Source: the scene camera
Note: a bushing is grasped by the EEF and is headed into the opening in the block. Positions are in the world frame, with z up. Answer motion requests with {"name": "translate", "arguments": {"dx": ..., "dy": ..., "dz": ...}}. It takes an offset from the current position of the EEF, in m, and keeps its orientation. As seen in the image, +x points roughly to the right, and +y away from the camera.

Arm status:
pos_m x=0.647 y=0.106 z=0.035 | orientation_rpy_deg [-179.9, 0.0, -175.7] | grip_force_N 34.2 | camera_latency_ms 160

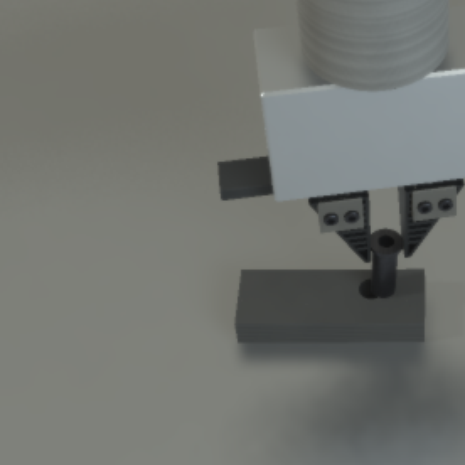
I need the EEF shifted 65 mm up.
{"name": "translate", "arguments": {"dx": 0.000, "dy": 0.000, "dz": 0.065}}
